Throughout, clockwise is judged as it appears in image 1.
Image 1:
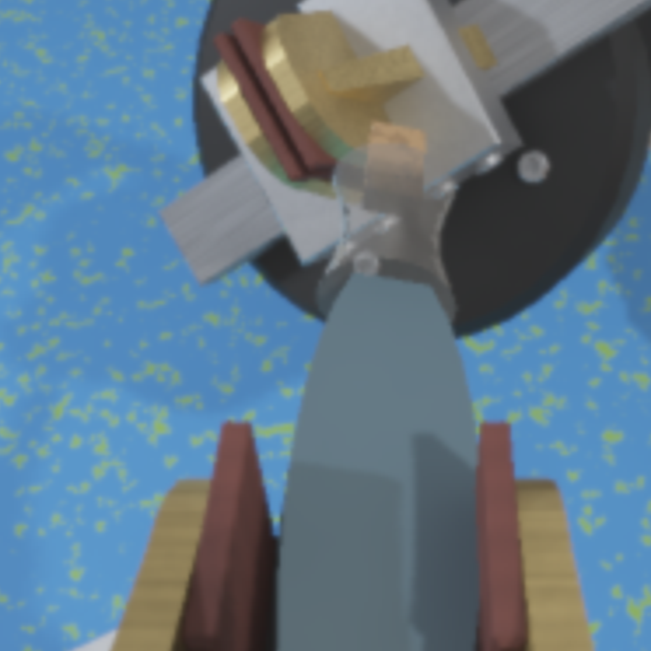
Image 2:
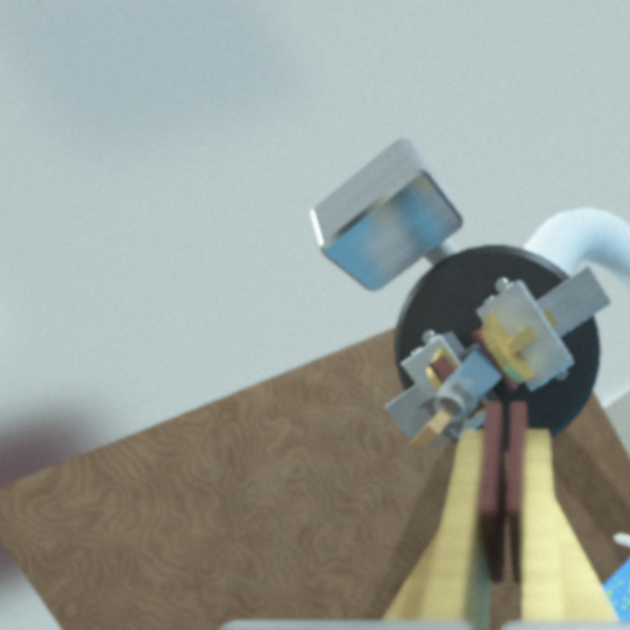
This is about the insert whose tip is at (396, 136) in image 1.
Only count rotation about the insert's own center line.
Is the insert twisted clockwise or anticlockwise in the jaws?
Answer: clockwise
